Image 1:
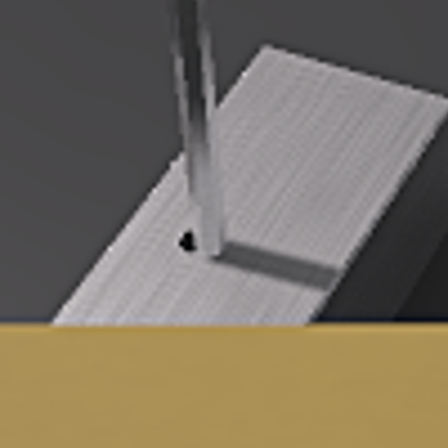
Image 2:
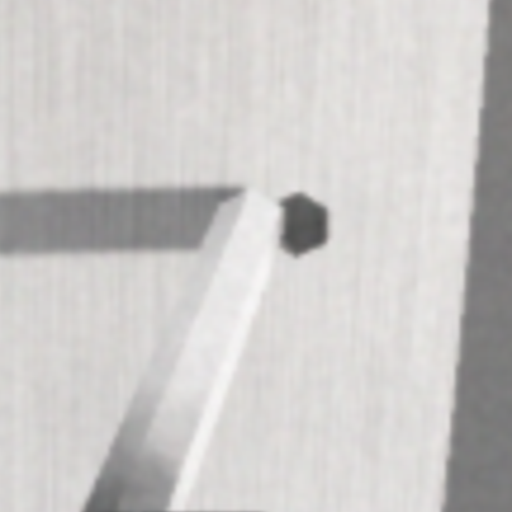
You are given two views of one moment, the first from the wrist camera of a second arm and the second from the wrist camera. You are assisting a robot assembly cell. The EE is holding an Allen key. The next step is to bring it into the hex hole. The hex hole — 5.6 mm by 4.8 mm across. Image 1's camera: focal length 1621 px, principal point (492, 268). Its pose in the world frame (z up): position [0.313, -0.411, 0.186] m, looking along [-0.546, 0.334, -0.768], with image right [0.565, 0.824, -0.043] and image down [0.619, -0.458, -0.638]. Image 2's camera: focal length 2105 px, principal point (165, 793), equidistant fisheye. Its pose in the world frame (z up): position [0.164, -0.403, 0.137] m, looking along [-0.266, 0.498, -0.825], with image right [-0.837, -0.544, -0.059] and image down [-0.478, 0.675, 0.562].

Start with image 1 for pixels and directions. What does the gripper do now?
Swing the Allen key's rear end 6° left and 3° to the far side, pivoting on its tip. Shift the Allen key 2.4 mm left and 2.6 mm to the far side. Then slide it straight in.
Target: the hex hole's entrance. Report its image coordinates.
(194, 241)
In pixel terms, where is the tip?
(211, 246)
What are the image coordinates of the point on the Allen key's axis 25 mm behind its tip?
(201, 143)
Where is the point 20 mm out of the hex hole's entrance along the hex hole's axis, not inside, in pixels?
(171, 158)
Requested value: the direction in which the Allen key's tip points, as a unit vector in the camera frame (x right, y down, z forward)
[-0.07, 0.62, 0.78]
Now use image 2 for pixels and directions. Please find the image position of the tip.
(251, 220)
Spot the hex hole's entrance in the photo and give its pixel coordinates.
(297, 224)
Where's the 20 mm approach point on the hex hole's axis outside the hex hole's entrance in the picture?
(296, 317)
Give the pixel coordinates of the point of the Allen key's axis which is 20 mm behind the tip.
(211, 319)
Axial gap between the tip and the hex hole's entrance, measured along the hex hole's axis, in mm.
0.4 mm
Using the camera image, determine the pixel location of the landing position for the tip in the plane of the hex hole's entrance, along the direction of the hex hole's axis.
(251, 218)
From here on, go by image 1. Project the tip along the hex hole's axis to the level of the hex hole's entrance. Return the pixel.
(211, 248)
